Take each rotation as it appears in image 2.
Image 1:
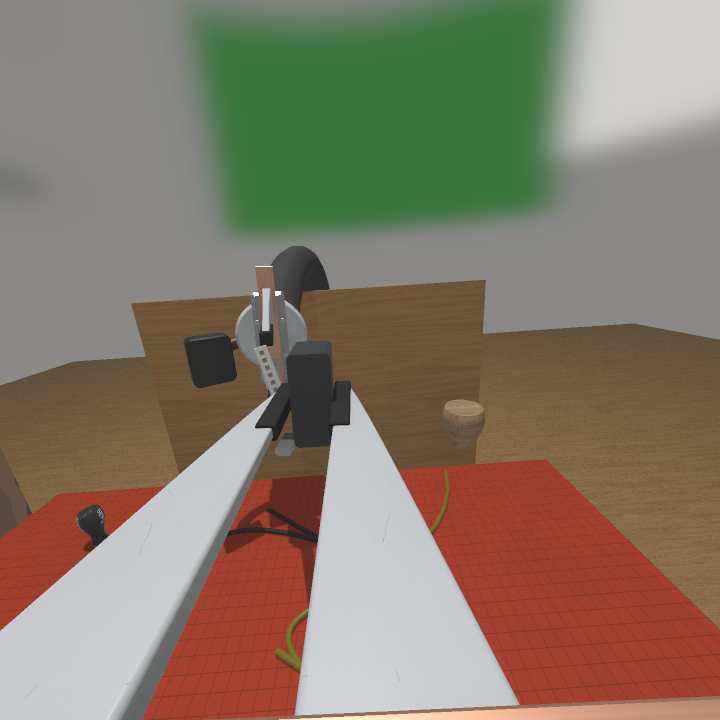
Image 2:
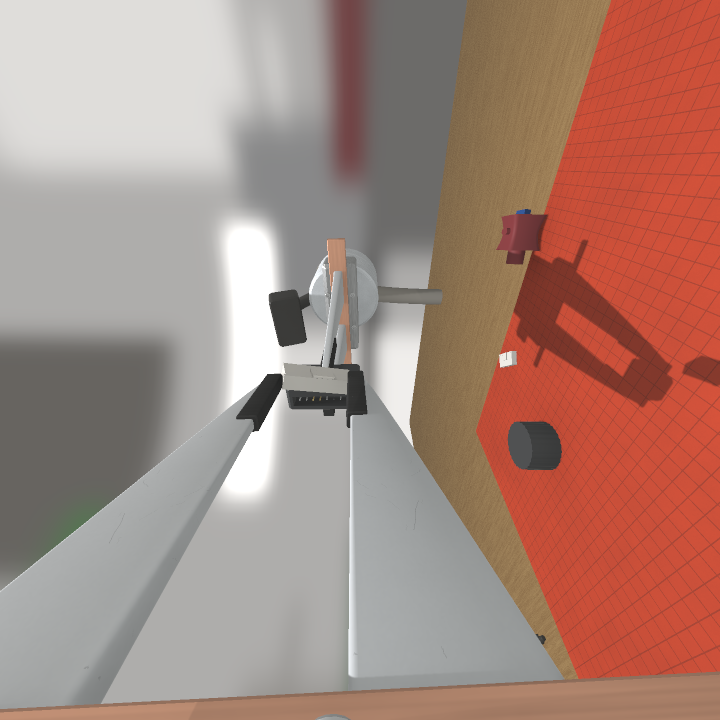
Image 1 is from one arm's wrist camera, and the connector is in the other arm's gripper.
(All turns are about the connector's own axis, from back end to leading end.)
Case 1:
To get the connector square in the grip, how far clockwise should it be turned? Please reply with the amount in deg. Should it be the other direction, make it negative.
-15
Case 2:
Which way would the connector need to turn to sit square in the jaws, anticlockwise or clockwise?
Anticlockwise
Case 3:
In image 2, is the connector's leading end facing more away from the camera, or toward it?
Away
